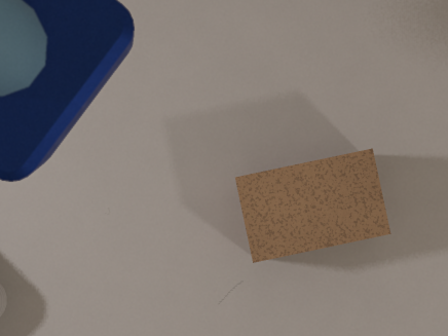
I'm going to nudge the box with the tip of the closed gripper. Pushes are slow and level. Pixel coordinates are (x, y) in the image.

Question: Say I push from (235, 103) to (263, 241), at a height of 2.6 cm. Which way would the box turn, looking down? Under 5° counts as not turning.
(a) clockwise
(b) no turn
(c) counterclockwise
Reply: c
